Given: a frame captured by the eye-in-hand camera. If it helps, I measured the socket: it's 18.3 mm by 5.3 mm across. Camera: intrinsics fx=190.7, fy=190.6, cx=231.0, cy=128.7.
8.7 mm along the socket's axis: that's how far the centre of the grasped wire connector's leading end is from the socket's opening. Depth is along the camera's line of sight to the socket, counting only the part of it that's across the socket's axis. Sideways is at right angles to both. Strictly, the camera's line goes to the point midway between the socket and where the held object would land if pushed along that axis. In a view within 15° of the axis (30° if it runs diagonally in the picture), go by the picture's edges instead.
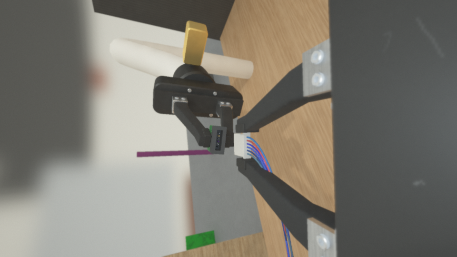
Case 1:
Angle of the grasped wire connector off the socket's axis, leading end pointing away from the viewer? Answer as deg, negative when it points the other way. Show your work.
If it were straight, the grasped wire connector would be seen about 19° from end-on
It's seen about 23° from end-on
Its rear end leans 23 - 19 = 4° away from the viewer, so its leading end points toward the viewer
Final answer: -4
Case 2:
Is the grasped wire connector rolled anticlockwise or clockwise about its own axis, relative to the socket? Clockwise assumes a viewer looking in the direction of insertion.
Anticlockwise
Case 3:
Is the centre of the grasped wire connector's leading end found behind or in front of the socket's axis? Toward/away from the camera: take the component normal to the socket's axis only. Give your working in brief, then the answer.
Leading end at (236, 144), socket at (219, 140)
Gap along the axis ≈ 8.7 mm
Pushed straight in, it lands at (233, 142)
Its miss has a component of 14.5 px away from the viewer
Scale that way ≈ 1.08 px/mm
Offset = 14.5 / 1.08 = 13.4 mm
Final answer: Behind
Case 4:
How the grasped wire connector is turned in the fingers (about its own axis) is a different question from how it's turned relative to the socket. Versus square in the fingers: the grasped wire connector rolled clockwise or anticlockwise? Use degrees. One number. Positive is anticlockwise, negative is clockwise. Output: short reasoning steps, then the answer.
Across its leading end, its midline runs from (236, 133) to (236, 154)
Square in the fingers, that would run from (236, 133) to (236, 154)
So it's rolled about 0°
Final answer: 0
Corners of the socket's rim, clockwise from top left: (217, 129), (223, 130), (220, 150), (215, 150)
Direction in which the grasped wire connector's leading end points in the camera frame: [-0.36, 0.02, 0.93]
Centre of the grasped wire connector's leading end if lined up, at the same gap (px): (221, 141)
